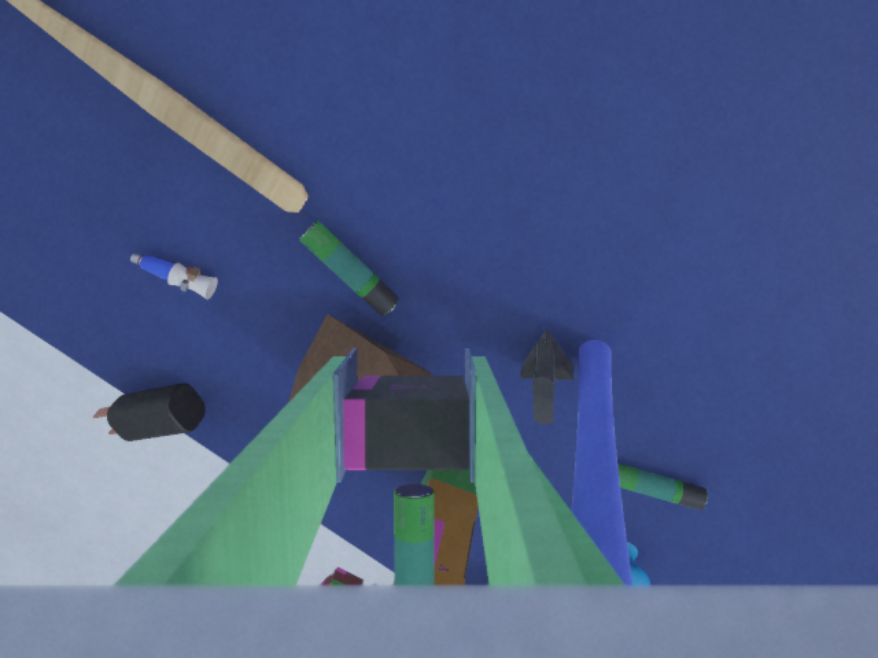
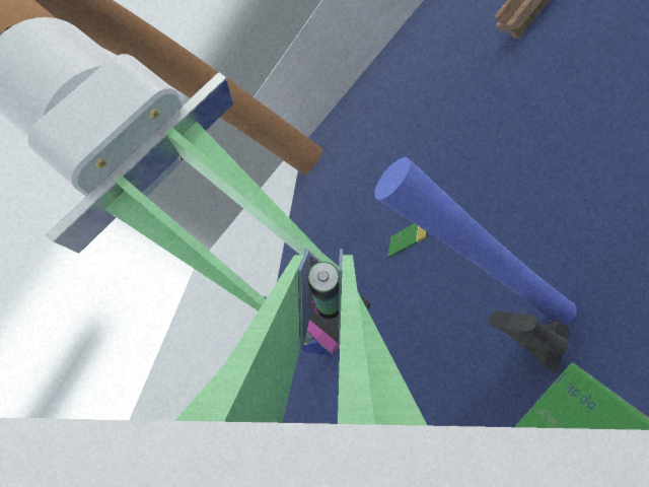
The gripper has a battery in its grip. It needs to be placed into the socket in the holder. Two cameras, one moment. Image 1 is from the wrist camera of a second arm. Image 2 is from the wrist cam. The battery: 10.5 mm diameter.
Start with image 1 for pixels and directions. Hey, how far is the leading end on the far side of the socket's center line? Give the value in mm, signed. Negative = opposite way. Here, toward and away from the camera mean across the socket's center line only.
+0.3
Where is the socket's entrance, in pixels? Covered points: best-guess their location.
(414, 444)
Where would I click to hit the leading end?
(414, 489)
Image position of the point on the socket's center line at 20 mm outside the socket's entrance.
(414, 519)
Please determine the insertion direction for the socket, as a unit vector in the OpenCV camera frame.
[0.00, -1.00, -0.07]
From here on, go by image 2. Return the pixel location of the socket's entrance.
(329, 306)
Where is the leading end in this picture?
(328, 302)
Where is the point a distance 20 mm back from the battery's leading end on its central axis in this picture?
(326, 292)
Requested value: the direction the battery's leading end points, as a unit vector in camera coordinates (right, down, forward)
[0.05, 0.32, 0.95]
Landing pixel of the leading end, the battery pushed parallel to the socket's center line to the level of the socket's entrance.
(329, 307)
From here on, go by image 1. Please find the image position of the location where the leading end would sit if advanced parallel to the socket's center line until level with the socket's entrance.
(413, 444)
